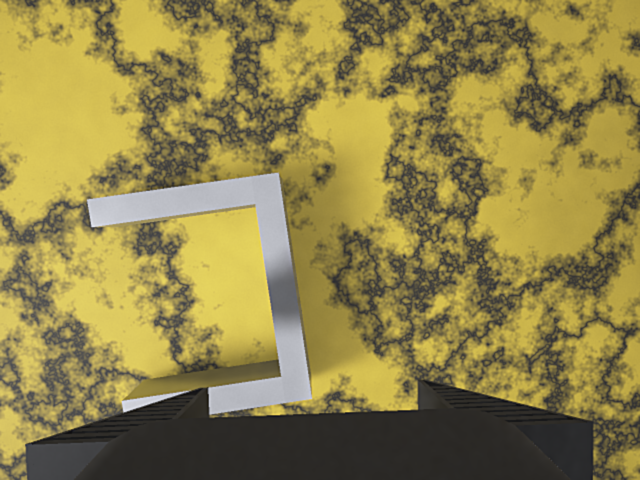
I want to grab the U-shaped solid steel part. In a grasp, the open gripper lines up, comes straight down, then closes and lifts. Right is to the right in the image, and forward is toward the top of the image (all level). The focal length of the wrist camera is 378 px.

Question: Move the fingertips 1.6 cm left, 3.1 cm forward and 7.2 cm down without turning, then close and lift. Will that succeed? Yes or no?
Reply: No
